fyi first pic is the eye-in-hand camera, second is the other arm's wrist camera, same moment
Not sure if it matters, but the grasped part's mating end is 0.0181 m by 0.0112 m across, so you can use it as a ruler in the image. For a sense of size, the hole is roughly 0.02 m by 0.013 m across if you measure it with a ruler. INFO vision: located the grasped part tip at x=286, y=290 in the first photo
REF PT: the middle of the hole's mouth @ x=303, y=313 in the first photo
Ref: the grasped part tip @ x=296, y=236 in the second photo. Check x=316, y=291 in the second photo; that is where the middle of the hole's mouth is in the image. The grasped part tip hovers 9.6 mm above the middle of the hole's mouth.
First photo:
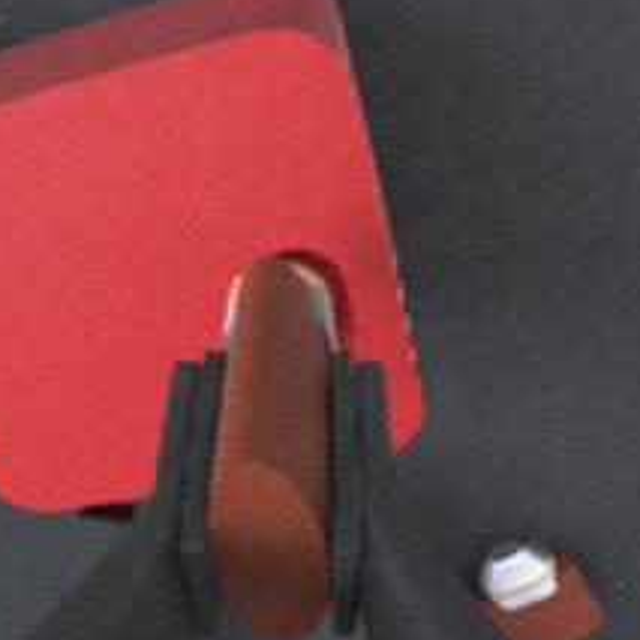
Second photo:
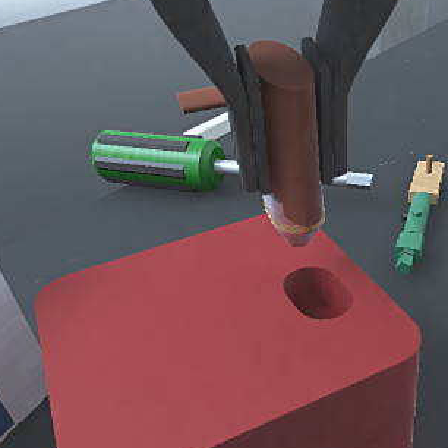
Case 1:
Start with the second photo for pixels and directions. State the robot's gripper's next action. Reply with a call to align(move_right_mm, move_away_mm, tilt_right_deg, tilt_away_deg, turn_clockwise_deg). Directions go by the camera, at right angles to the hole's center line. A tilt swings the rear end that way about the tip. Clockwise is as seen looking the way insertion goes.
align(3.6, -8.9, 0, 5, -8)
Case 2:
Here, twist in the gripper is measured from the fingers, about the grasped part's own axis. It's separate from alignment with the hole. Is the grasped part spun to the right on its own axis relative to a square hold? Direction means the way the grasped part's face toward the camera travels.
Yes
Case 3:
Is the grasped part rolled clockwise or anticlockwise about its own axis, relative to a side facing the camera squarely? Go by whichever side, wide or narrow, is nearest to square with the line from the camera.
Anticlockwise
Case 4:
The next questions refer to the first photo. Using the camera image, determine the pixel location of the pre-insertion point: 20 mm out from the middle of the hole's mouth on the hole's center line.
x=303, y=406
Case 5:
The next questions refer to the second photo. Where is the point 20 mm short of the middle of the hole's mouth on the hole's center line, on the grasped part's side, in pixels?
x=311, y=216
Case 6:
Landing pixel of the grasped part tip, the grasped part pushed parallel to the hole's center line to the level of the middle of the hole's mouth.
x=299, y=269
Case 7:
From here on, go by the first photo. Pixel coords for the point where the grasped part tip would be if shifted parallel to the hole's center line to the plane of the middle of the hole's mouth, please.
x=287, y=251
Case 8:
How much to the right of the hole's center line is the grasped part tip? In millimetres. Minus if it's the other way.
-2.3
